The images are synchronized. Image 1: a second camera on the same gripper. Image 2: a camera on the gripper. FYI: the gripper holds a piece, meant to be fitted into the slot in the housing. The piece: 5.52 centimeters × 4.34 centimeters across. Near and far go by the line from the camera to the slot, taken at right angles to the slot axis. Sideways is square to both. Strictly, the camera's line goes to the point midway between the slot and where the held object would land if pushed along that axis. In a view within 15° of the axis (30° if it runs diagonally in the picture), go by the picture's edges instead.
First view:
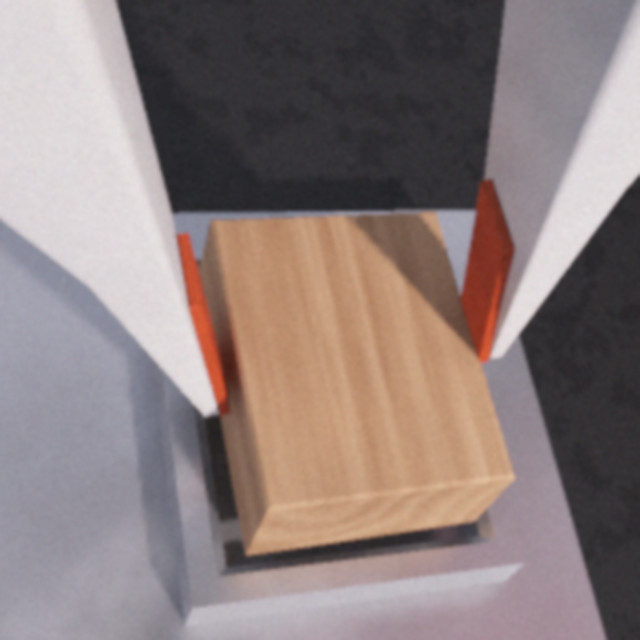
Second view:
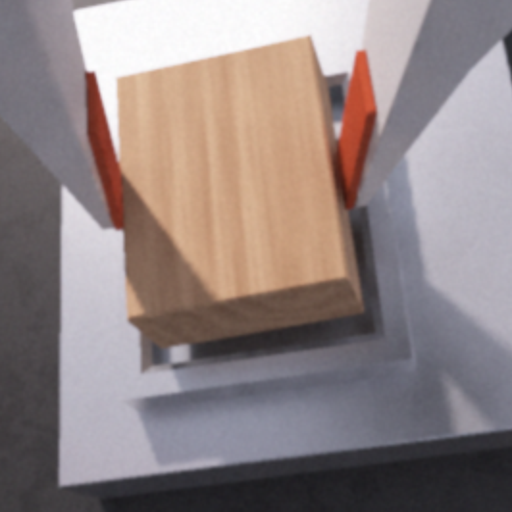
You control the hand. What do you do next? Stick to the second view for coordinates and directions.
It's lined up and straight, so guide it straight in.
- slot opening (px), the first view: [331, 397]
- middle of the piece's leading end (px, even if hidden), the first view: [332, 401]
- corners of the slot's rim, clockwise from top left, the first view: [185, 268], [415, 262], [483, 532], [227, 563]
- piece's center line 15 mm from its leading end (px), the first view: [350, 365]
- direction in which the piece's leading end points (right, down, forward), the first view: [-0.29, 0.47, 0.83]
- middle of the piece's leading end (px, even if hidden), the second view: [249, 211]
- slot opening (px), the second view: [249, 215]
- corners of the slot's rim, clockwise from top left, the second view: [141, 116], [341, 80], [374, 330], [149, 363]
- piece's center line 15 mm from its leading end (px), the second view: [232, 184]
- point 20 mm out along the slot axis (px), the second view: [226, 178]
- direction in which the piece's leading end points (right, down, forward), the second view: [0.19, 0.40, 0.90]
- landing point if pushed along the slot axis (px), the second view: [249, 212]
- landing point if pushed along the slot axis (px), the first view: [331, 401]
